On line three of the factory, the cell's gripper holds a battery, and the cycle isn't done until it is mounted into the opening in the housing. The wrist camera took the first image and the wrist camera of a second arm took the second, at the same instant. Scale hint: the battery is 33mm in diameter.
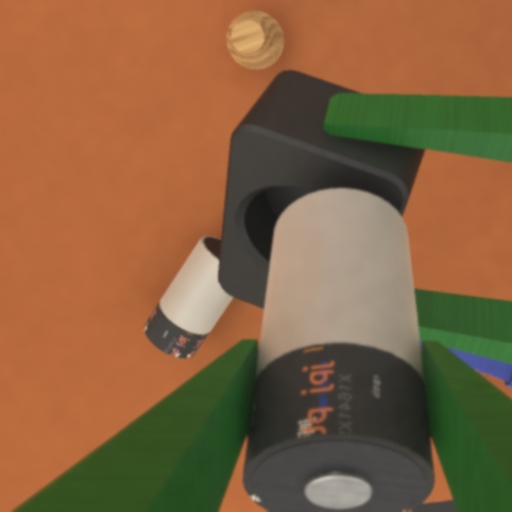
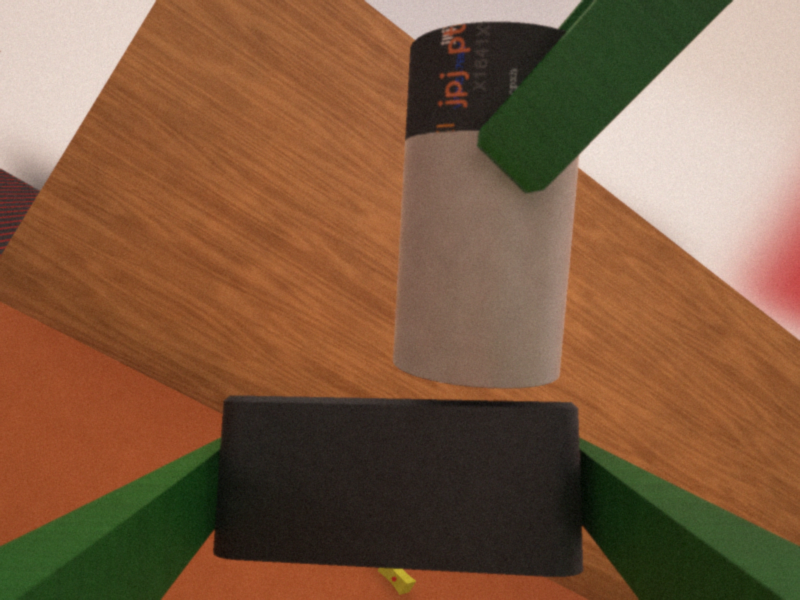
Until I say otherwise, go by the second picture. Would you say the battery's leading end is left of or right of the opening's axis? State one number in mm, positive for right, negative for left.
12.7
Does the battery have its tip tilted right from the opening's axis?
No
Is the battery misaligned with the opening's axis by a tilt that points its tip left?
Yes
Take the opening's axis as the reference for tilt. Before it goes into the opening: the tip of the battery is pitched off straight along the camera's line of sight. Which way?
Away from the lens
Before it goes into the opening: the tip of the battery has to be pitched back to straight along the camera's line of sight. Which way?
Toward the lens
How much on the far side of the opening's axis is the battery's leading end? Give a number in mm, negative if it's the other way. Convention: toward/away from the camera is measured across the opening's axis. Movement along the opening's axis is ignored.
-11.7
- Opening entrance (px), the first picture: (299, 241)
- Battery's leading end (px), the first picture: (340, 239)
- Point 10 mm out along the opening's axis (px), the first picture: (286, 267)
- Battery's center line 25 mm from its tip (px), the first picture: (340, 319)
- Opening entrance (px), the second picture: (413, 398)
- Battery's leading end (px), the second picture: (474, 367)
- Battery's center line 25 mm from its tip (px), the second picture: (483, 242)
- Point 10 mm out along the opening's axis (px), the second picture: (414, 353)
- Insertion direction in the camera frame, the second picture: [-0.02, 0.99, -0.17]
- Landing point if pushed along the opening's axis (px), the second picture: (474, 400)
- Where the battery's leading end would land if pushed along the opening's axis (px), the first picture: (348, 222)
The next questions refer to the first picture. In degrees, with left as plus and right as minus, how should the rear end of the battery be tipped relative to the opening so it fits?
+15°
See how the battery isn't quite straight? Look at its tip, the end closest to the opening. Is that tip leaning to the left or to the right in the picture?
Left
